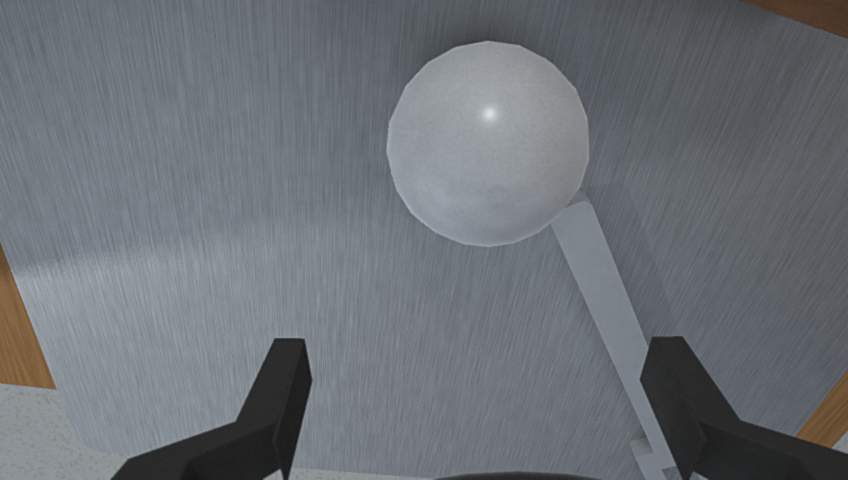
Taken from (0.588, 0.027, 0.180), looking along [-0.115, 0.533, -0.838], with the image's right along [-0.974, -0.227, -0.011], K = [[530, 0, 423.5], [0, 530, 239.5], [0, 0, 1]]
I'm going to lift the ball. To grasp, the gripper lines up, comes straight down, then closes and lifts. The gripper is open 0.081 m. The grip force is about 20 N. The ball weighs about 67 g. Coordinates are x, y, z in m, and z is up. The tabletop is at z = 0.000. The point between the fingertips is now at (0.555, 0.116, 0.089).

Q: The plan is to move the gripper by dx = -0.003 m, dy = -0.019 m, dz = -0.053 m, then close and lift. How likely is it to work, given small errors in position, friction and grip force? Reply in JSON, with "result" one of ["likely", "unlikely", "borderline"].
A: {"result": "likely"}

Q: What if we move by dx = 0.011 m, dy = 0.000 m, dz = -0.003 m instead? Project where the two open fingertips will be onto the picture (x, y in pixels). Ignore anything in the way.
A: (268, 343) and (600, 341)
